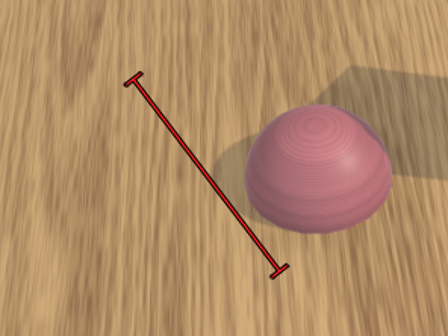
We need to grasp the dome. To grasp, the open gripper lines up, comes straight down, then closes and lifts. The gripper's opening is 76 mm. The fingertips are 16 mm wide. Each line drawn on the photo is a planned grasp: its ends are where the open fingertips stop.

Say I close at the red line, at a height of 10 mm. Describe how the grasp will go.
The fingers miss it, and close on air.
